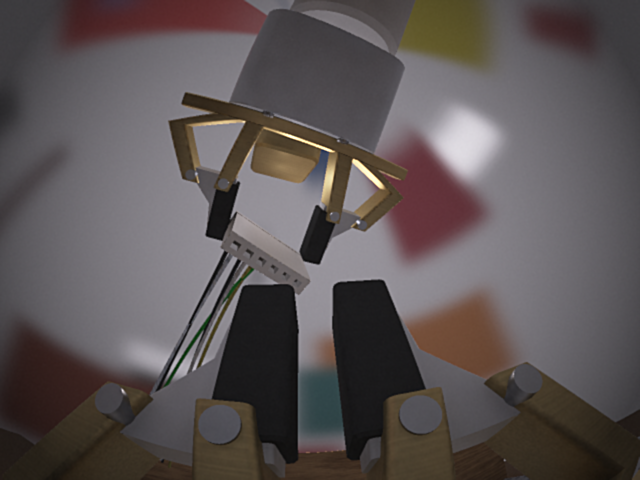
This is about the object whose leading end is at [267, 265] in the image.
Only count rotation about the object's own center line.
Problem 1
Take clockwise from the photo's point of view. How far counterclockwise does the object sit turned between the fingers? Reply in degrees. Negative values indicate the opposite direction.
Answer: -20
